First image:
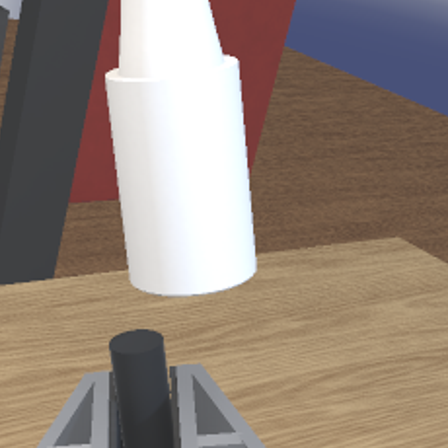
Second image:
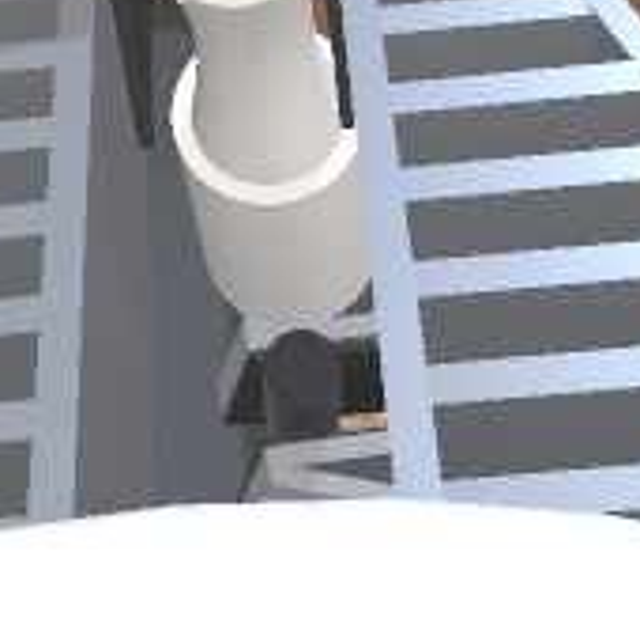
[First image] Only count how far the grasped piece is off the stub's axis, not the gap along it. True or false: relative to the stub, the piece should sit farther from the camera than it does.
True

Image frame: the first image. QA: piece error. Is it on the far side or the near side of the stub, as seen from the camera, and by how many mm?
Near side, 0.8 mm

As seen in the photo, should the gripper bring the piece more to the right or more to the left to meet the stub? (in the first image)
It should bring it more to the left.

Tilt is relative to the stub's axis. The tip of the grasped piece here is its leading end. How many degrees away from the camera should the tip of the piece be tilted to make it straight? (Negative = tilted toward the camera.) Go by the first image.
3°

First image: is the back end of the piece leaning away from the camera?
yes

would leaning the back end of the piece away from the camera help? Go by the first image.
no
